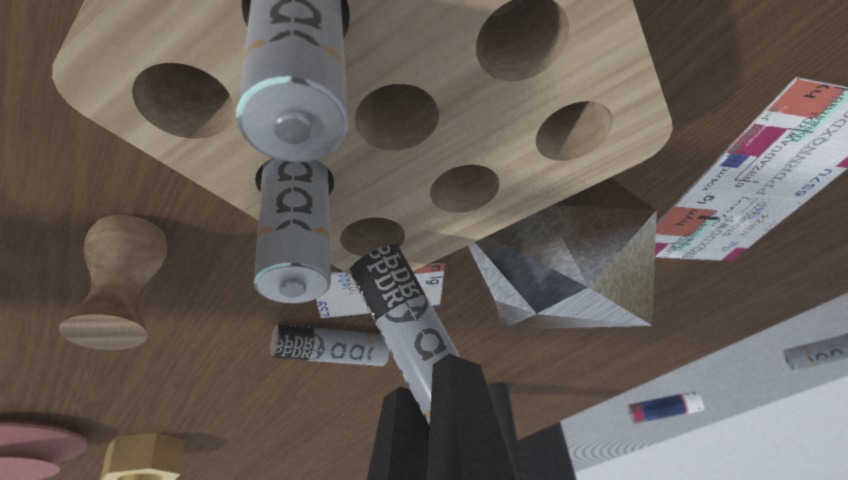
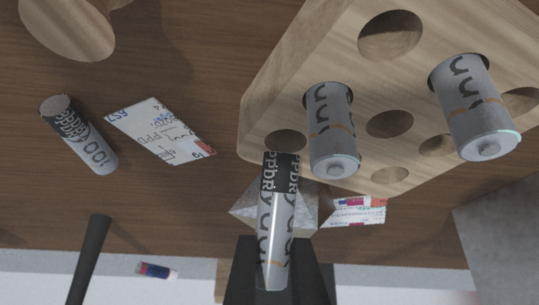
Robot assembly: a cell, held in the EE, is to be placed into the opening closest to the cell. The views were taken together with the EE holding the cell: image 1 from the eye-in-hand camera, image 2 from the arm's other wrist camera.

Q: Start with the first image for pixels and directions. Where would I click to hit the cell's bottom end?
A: [373, 257]
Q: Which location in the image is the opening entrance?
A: [372, 238]
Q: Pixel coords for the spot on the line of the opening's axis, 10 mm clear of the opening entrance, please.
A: [375, 270]
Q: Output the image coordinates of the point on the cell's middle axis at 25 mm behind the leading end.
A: [420, 344]
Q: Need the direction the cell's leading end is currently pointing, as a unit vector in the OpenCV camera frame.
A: [-0.48, -0.85, 0.23]
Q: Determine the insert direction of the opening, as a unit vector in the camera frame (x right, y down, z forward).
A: [-0.13, -0.80, 0.59]
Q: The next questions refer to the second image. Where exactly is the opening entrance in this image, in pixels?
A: [285, 142]
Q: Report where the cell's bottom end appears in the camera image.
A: [282, 153]
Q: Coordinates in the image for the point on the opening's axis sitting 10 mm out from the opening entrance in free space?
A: [285, 163]
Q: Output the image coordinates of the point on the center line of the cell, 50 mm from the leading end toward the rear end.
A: [267, 284]
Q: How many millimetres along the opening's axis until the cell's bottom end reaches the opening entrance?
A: 5.3 mm
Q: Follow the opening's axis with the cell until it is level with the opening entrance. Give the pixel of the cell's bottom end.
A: [282, 142]
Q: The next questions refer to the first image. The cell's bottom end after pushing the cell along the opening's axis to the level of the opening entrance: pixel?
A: [372, 241]
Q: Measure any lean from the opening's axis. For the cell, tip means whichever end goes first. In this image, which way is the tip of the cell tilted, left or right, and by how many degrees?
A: Left, 22.3 degrees
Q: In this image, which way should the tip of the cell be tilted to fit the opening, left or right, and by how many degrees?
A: Right, 22.3 degrees
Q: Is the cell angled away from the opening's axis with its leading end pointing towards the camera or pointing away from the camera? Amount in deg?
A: towards, 19.3 degrees
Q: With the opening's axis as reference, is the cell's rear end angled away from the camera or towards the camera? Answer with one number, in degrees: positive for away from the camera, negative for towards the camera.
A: 19.3
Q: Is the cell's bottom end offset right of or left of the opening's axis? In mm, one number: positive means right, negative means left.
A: -0.3
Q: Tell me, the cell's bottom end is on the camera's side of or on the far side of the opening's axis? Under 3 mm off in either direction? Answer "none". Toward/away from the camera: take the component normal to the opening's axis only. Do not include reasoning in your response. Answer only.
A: none
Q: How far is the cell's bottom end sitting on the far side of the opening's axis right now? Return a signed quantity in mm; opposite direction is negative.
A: 1.4
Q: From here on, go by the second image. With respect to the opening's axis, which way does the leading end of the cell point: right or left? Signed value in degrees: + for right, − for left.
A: 6.8
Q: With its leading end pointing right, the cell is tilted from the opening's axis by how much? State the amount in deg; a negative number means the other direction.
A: 6.8
